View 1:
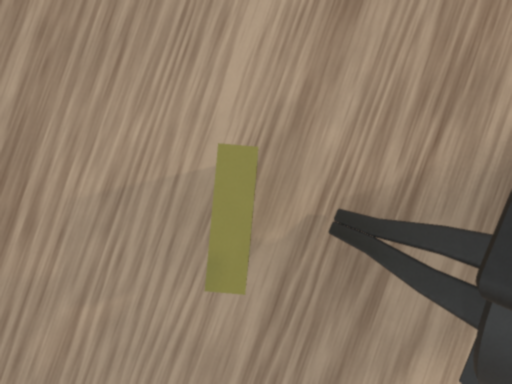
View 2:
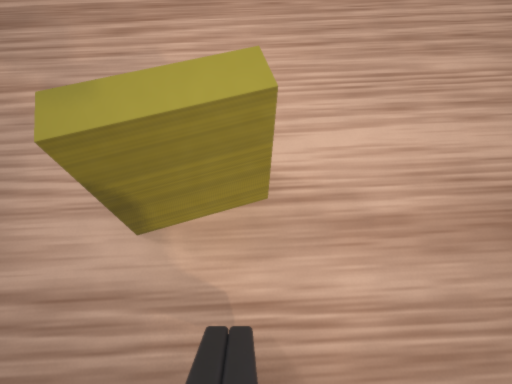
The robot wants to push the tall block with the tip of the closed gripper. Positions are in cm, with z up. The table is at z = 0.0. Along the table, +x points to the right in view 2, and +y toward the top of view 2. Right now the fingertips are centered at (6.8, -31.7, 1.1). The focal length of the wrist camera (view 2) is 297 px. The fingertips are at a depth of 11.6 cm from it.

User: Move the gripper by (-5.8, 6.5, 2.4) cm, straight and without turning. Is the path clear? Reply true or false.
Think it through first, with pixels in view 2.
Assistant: Path of the gripper's tip: (229, 337) to (92, 163)
Height above the table: 1.1 cm to 3.5 cm
After 5.9 cm, a finger hits the tall block at (117, 209).
Answer: false

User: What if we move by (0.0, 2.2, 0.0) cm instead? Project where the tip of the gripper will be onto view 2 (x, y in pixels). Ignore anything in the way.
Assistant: (231, 279)

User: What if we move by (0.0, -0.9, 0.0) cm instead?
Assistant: (228, 363)
